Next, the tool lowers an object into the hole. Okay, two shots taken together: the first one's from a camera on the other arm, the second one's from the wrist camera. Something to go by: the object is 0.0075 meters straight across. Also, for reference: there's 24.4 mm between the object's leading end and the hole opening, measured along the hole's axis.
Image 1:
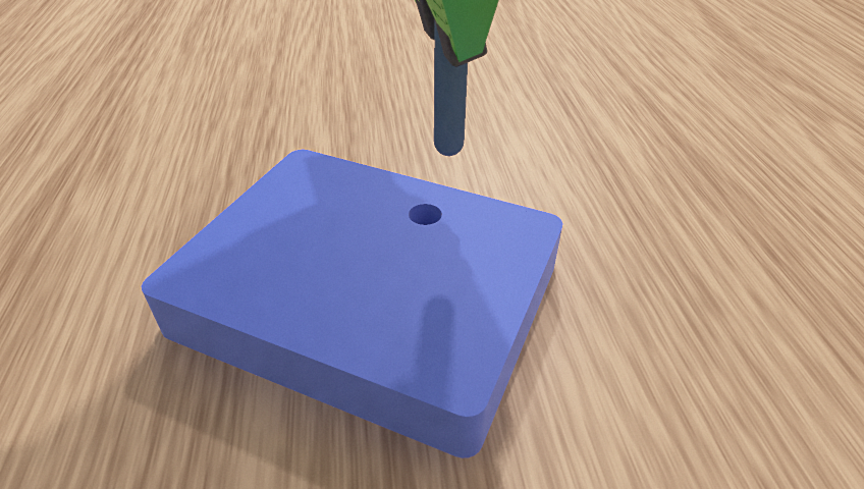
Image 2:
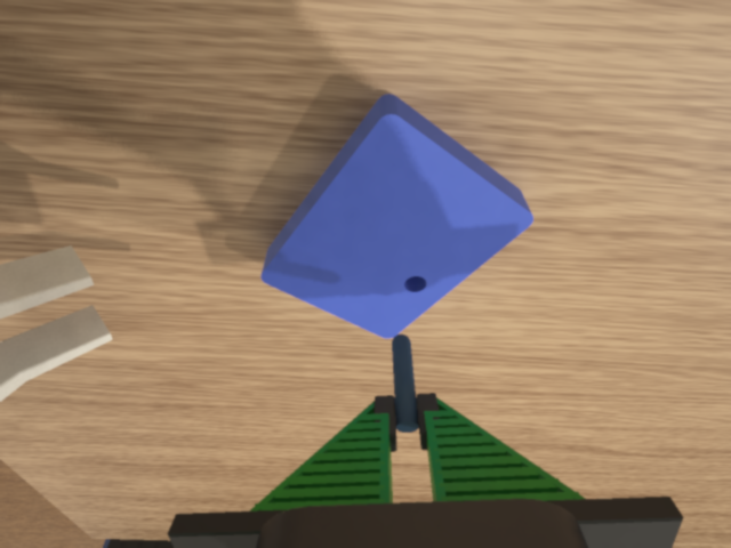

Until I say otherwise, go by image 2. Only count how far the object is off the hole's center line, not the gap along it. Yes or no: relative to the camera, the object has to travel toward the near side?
Yes
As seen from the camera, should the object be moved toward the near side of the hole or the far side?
near
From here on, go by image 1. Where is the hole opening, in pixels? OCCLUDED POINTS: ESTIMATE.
(425, 214)
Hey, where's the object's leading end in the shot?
(448, 153)
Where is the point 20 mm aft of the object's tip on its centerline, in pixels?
(450, 78)
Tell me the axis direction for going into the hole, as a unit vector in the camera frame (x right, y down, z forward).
[-0.01, 0.75, 0.66]
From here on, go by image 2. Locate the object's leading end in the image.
(400, 336)
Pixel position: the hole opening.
(415, 284)
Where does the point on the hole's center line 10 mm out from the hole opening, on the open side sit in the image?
(417, 301)
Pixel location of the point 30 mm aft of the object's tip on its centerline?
(405, 405)
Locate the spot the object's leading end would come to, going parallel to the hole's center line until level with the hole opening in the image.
(397, 291)
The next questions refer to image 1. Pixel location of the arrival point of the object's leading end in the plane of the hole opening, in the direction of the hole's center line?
(446, 228)
